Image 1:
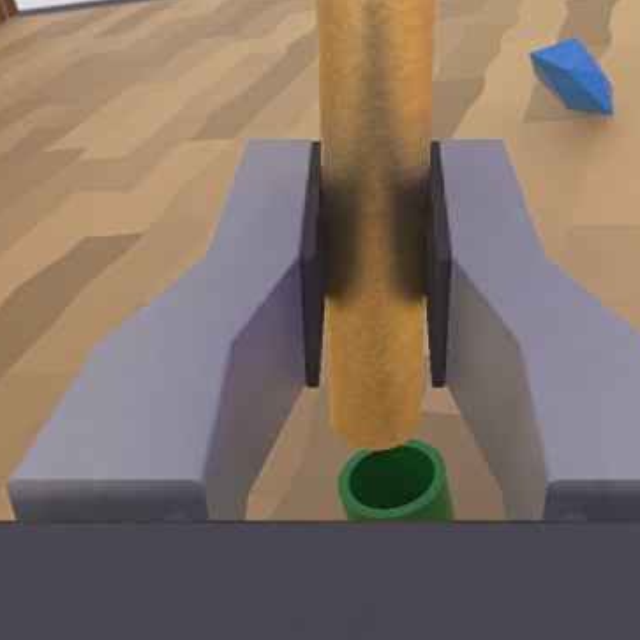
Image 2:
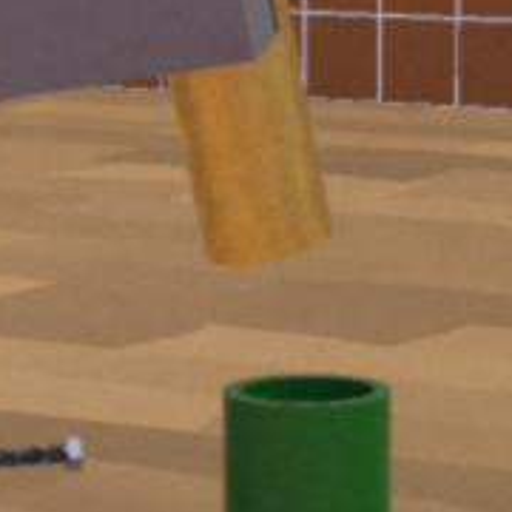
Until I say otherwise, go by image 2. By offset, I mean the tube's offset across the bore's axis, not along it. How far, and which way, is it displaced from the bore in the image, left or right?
4.5 mm left

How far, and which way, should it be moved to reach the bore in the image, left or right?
4.5 mm right

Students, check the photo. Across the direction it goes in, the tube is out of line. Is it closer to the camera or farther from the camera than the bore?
Farther

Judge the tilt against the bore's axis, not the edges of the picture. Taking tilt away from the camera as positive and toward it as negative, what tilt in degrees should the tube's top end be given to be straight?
+8°

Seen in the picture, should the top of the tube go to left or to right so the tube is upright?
right

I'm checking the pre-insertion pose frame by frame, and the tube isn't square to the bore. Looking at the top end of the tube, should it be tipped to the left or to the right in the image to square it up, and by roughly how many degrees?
To the right, about 11°
